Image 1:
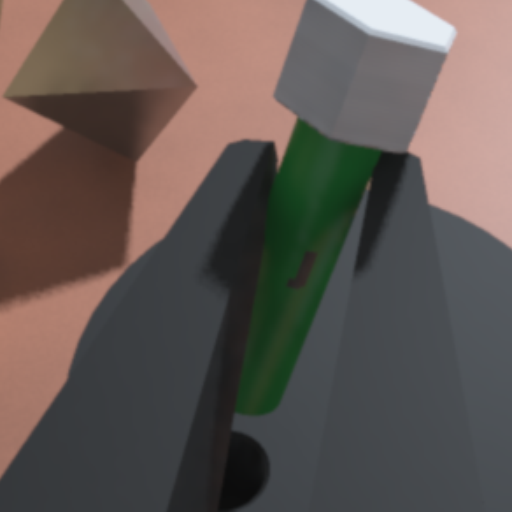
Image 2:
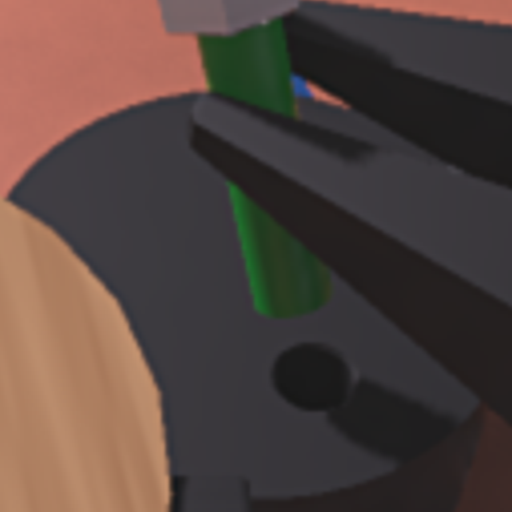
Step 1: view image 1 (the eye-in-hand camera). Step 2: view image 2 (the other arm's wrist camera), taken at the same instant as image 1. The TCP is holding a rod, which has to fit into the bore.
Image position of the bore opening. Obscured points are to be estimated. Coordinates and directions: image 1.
x=224, y=470

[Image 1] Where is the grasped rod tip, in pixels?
x=242, y=387

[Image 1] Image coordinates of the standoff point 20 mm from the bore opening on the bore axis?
x=220, y=386

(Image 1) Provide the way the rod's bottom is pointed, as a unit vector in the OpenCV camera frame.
[-0.35, 0.86, 0.38]

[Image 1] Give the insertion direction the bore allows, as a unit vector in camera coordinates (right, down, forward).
[-0.09, 0.70, 0.70]

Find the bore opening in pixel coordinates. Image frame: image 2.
x=315, y=377

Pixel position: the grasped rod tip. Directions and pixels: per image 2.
x=294, y=297

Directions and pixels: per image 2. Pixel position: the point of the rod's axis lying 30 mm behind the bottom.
x=249, y=82

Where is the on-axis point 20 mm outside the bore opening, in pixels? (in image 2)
x=330, y=280

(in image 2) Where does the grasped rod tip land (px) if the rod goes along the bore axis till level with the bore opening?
x=286, y=356

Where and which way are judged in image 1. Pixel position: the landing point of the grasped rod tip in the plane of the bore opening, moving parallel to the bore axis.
x=243, y=439

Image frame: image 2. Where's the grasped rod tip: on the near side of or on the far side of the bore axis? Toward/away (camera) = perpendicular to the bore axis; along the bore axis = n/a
far side

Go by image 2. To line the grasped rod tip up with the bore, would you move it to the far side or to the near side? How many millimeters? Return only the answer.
near side, 3 mm

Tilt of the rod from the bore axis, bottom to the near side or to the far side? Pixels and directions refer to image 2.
near side

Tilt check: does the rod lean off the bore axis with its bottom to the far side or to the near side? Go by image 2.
near side

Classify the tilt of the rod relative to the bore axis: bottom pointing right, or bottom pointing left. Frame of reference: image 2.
right

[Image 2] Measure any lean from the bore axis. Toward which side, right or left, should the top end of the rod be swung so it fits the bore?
right

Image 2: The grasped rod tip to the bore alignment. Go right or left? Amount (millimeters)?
right, 4 mm

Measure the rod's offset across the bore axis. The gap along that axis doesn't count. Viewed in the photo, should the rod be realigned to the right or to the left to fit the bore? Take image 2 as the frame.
Right

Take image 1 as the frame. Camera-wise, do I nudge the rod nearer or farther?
nearer

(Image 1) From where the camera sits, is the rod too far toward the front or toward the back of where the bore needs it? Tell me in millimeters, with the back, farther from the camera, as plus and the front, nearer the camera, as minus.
+4 mm
